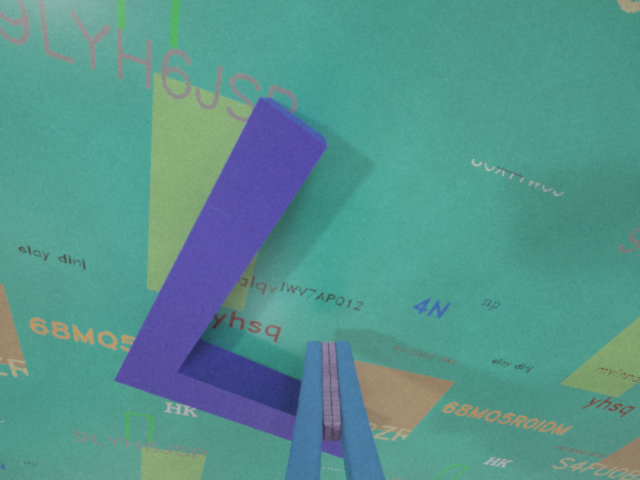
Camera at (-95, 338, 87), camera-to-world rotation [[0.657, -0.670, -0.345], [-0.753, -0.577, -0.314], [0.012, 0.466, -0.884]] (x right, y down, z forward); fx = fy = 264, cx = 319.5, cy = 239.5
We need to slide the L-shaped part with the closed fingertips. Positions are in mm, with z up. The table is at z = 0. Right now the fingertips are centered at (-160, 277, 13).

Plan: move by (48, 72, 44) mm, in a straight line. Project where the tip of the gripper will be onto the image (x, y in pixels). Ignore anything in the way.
(146, 154)

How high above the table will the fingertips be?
56 mm

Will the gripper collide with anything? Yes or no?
No
